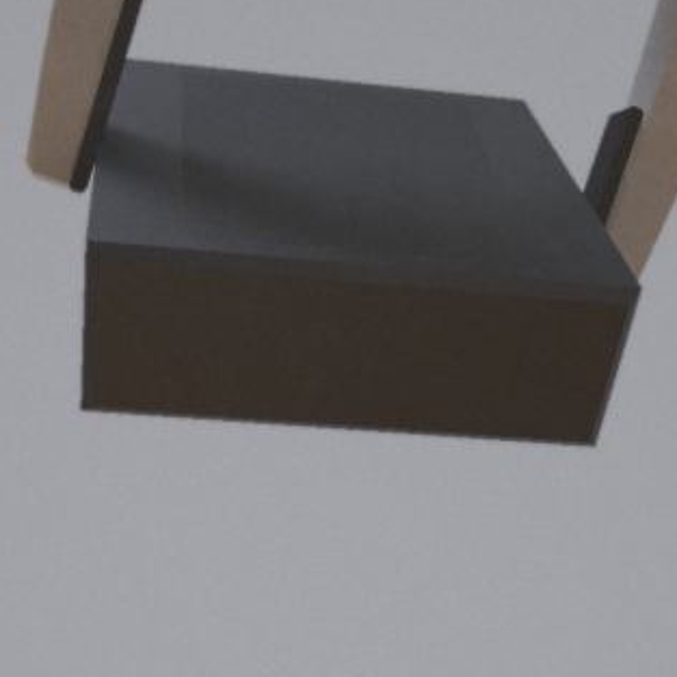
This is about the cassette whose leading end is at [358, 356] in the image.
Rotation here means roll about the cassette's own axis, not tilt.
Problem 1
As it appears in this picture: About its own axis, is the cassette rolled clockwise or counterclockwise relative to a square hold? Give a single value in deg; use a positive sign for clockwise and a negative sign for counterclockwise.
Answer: -15
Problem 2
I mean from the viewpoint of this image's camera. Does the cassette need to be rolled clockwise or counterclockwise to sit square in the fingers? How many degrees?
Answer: clockwise, 15°
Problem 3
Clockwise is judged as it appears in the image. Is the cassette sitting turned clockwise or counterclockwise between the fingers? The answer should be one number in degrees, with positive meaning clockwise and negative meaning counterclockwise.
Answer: -15
